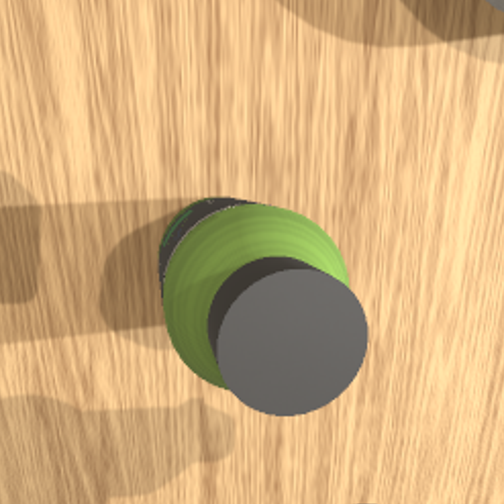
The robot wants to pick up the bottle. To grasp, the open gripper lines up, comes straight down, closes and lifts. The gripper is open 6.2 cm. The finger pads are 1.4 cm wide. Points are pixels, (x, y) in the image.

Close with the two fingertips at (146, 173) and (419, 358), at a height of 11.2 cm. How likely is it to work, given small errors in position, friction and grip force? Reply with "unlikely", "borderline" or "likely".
borderline
